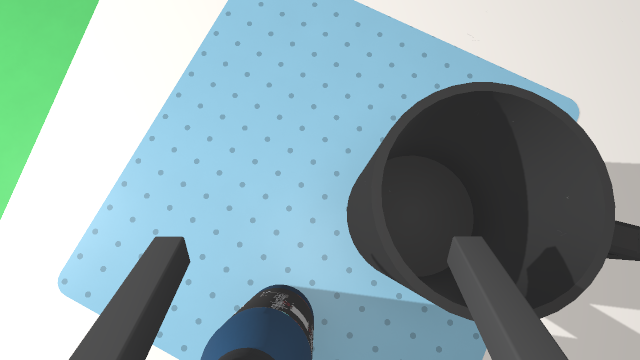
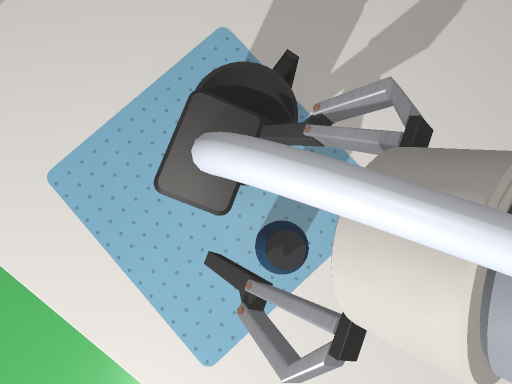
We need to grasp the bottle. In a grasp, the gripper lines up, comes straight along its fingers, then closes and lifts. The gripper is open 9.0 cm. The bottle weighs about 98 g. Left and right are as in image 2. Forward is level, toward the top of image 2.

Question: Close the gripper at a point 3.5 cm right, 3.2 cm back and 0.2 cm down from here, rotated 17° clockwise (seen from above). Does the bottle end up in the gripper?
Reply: Yes.
